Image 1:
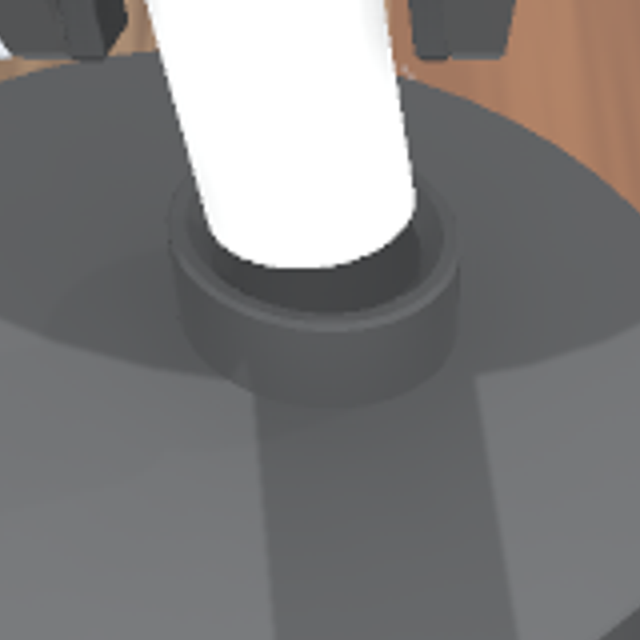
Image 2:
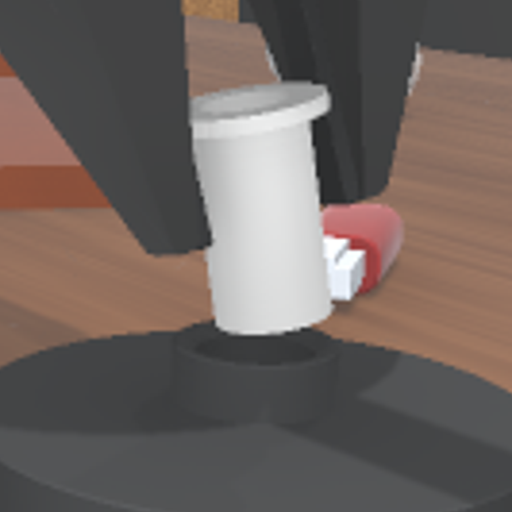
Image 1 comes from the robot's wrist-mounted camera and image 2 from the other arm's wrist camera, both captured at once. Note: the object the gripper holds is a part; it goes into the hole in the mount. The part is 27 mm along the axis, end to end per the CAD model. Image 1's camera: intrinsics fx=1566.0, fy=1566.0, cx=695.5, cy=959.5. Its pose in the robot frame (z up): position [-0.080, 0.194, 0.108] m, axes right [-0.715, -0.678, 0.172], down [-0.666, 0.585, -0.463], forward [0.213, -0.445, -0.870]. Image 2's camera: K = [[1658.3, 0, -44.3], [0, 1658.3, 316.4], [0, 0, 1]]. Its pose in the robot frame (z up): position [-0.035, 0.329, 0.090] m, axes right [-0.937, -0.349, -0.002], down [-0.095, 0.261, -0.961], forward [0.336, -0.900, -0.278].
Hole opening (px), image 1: (316, 225)
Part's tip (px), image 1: (311, 205)
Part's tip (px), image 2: (273, 314)
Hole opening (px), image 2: (255, 340)
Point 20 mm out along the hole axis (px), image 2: (263, 182)
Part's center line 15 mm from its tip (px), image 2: (257, 196)
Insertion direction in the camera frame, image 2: [0.00, 0.96, 0.28]
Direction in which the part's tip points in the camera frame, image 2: [0.18, 0.94, 0.28]
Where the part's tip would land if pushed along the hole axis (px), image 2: (271, 347)
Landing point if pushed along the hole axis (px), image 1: (313, 257)

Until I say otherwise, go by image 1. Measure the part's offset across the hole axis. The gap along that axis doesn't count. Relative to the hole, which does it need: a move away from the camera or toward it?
away

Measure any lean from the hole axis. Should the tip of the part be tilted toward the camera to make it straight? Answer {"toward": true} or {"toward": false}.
{"toward": false}

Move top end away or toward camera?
toward

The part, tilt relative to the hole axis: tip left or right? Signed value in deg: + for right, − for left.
9

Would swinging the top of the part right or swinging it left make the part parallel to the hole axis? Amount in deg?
9° right
